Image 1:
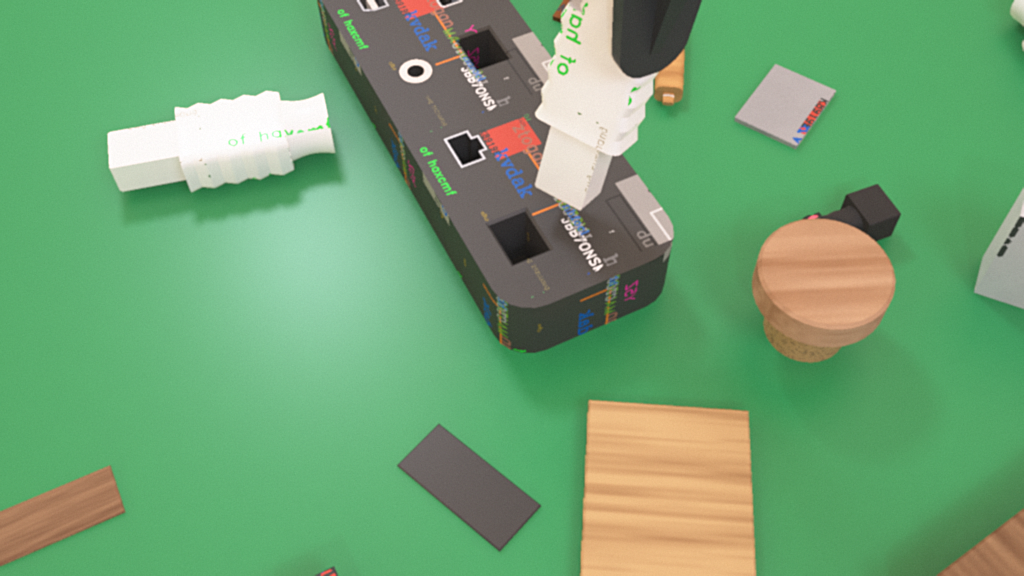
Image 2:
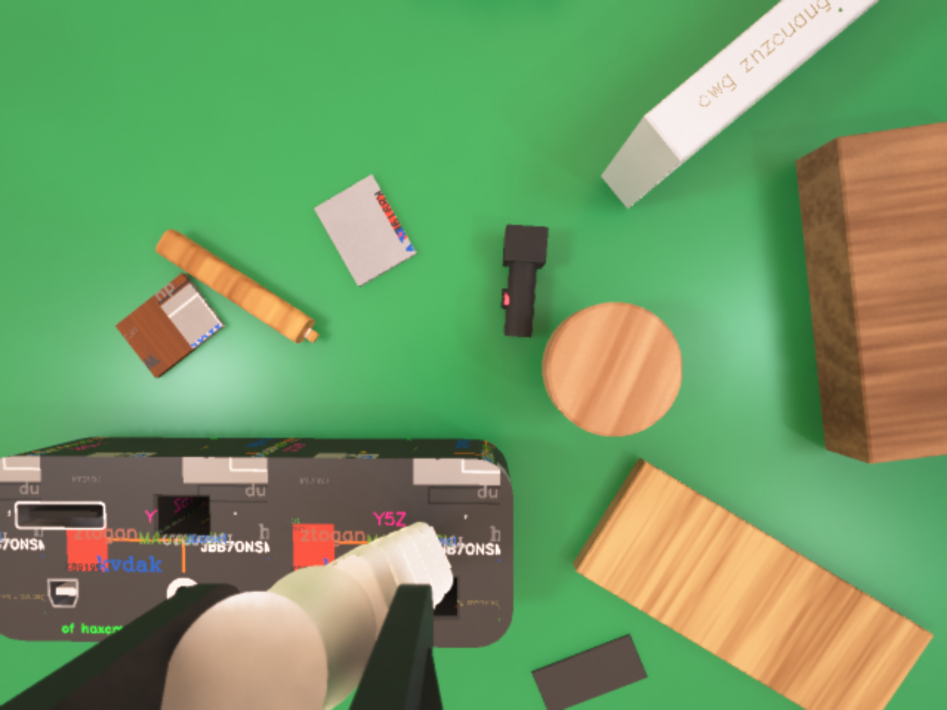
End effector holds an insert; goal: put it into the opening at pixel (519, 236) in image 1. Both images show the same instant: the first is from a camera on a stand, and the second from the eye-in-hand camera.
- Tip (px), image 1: [567, 190]
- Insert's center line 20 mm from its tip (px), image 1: [583, 134]
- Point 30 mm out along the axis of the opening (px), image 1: [519, 170]
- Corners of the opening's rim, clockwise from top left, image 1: [488, 223], [525, 209], [550, 248], [513, 263]
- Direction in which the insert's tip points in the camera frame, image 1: [-0.21, 0.75, 0.63]
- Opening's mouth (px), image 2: [430, 598]
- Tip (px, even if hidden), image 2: [417, 559]
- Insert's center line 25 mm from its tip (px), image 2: [386, 582]
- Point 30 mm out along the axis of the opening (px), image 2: [414, 677]
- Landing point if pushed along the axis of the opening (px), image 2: [422, 543]
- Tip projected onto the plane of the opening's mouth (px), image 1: [566, 210]
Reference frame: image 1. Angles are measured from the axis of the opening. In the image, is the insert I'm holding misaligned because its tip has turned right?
No
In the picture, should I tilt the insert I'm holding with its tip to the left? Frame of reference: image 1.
No
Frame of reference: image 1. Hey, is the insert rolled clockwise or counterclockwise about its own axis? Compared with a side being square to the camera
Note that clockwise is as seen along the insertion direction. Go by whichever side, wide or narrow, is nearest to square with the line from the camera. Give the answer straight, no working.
Clockwise
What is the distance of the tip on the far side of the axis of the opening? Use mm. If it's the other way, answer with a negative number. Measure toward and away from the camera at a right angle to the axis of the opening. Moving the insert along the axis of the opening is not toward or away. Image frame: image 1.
10.3
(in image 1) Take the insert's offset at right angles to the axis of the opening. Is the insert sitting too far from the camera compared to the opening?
Yes
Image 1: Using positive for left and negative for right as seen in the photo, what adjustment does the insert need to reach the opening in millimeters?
+13.9 mm
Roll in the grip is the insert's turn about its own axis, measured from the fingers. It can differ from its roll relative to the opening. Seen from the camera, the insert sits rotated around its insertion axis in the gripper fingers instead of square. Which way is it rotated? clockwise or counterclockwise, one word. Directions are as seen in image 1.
counterclockwise
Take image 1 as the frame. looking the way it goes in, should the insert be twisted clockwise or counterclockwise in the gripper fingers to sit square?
clockwise
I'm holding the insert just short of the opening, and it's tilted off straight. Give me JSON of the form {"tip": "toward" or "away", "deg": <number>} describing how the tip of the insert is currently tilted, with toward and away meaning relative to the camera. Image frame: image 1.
{"tip": "toward", "deg": 16}
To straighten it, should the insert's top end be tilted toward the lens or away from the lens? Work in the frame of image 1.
Toward the lens, 16 degrees.
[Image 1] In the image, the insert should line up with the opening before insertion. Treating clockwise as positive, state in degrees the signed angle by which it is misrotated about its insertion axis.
-30°
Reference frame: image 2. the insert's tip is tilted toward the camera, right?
no
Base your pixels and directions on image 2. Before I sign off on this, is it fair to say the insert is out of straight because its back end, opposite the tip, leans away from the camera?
No
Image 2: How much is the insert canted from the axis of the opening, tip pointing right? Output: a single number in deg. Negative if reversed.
12
